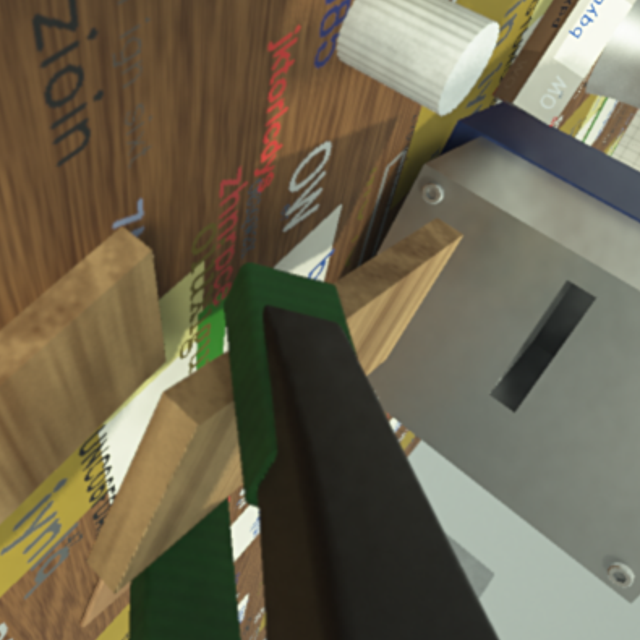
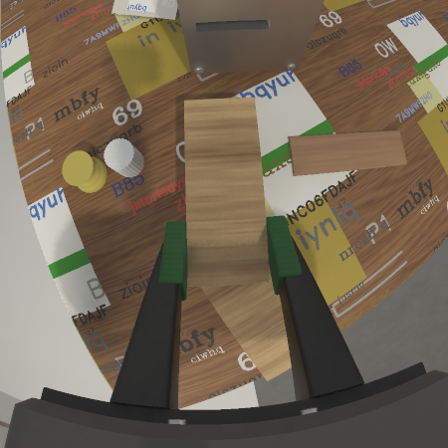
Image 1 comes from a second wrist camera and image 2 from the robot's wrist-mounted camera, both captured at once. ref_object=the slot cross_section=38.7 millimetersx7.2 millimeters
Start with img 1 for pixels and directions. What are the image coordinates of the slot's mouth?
(539, 348)
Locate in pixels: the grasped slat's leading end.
(410, 290)
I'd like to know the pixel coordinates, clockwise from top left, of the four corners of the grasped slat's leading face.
(437, 217), (463, 234), (386, 358), (363, 341)
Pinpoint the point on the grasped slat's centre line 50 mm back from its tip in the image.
(299, 375)
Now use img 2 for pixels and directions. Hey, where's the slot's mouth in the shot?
(233, 25)
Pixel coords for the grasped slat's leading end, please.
(219, 101)
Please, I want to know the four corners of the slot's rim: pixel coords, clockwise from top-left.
(195, 23), (271, 20), (269, 29), (196, 32)
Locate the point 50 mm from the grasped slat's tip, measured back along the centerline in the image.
(224, 192)
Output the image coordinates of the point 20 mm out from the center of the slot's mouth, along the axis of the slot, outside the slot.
(237, 56)
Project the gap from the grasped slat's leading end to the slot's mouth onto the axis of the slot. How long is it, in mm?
29.9 mm
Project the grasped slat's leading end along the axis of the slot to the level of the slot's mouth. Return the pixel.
(216, 56)
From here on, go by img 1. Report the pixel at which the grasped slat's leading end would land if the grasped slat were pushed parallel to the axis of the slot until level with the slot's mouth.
(458, 254)
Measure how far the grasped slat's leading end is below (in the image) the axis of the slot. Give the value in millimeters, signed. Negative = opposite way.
-19.2
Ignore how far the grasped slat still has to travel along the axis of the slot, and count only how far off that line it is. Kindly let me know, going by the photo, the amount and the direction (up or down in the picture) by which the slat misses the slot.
Up, 19.2 mm
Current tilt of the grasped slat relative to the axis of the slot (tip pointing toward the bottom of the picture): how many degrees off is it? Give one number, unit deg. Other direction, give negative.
0
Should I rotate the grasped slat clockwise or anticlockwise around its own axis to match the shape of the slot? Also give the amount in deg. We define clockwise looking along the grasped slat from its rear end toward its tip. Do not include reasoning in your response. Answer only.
anticlockwise, 1°
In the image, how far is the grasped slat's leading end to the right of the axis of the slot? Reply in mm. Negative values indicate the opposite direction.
-21.8
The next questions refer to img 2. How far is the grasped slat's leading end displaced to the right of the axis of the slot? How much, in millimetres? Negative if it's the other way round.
-11.1
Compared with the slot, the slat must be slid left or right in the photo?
Right
